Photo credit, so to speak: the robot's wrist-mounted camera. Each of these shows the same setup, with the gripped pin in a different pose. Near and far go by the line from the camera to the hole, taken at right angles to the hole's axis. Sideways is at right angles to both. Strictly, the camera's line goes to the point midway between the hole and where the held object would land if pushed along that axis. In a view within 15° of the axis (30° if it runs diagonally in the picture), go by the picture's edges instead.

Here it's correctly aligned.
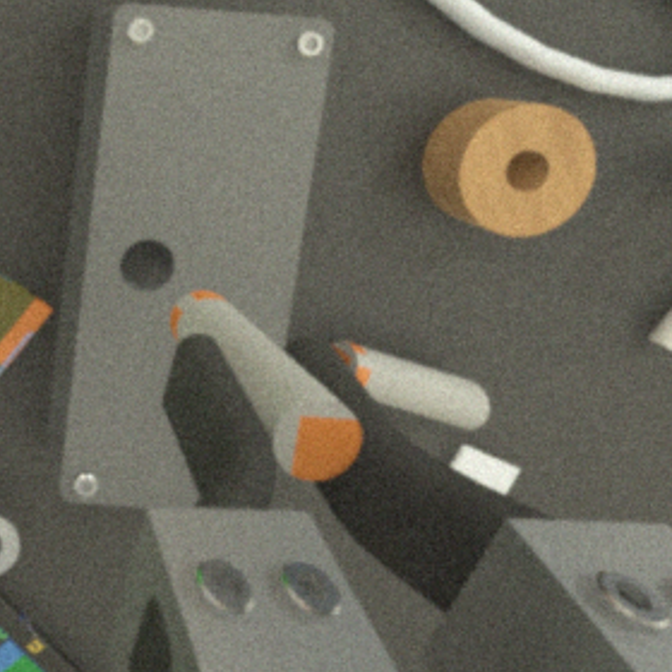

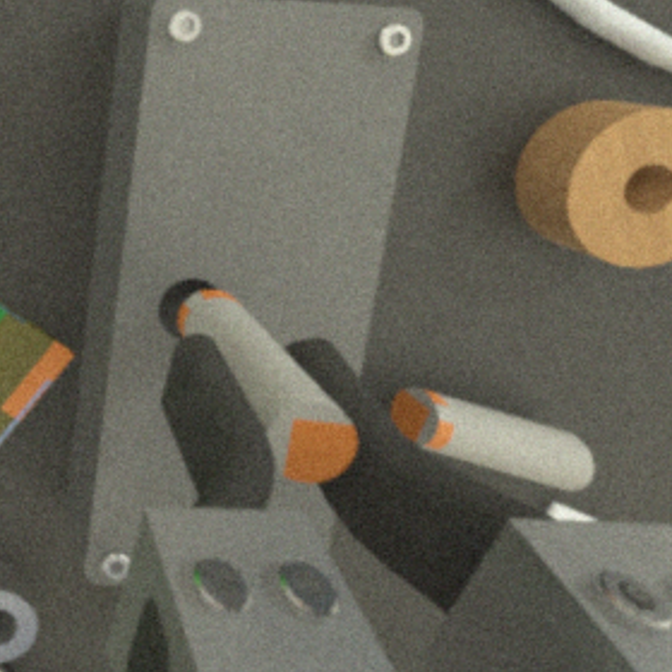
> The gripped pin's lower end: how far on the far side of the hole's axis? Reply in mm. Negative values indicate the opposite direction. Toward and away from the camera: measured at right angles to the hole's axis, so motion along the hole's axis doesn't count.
2
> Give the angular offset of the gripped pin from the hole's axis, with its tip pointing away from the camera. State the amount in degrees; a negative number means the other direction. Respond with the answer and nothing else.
3
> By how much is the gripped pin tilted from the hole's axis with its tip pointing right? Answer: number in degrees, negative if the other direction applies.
3
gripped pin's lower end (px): [210, 319]

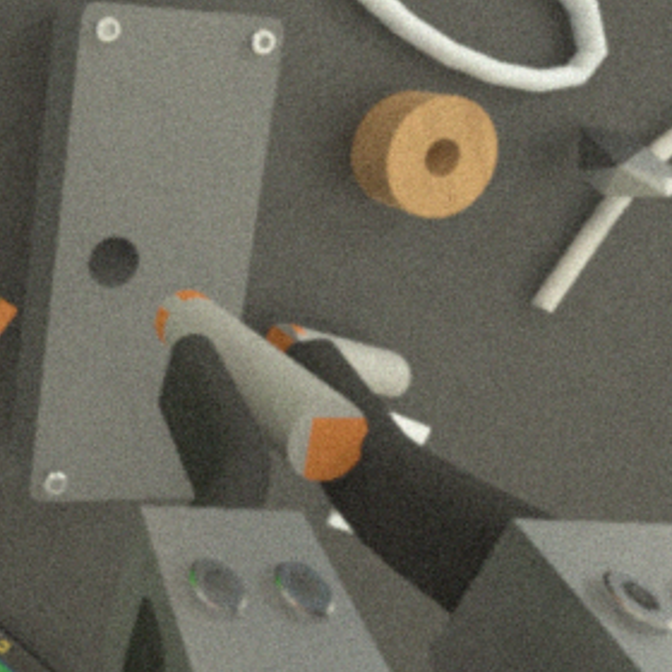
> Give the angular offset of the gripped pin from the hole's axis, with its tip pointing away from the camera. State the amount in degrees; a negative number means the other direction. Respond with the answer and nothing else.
0
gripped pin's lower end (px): [184, 320]

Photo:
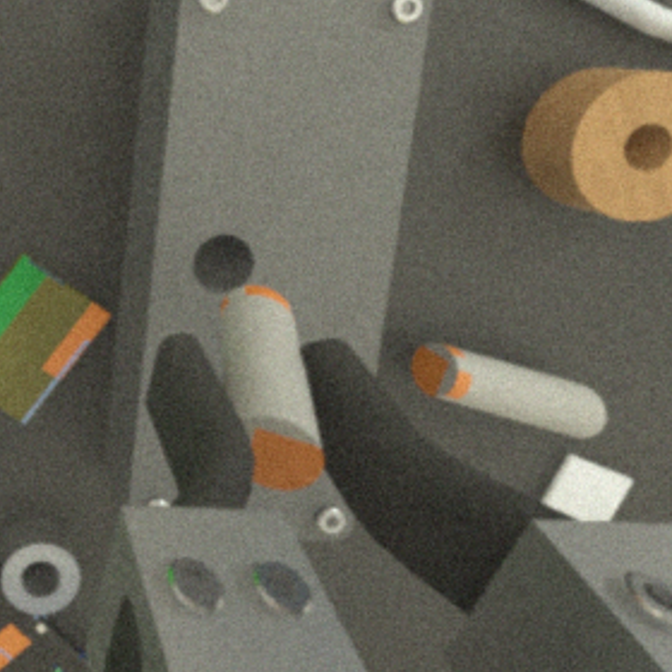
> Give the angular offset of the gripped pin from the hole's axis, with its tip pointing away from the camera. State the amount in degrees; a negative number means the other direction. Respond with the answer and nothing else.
14
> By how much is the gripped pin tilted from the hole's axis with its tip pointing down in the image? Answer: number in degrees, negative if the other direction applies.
-21
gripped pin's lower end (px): [256, 314]

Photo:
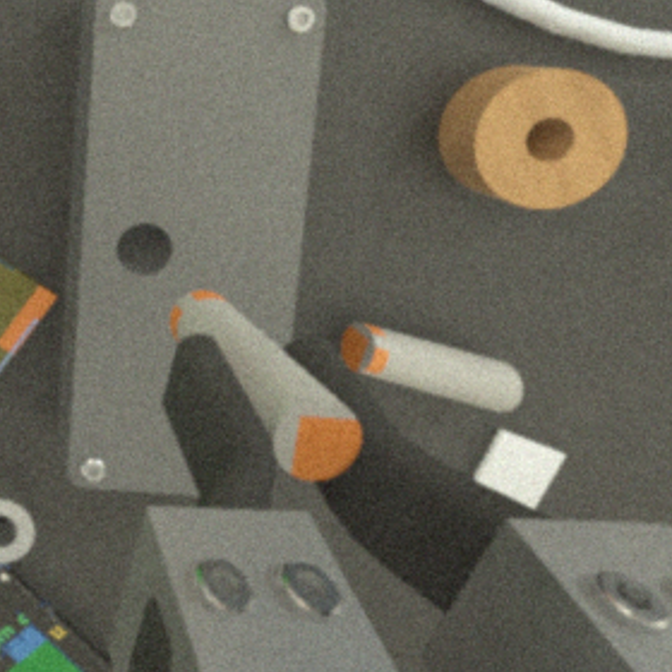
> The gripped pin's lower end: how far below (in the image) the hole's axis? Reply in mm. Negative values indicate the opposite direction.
4
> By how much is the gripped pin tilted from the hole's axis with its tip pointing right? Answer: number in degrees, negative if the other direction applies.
-4
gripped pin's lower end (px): [201, 320]
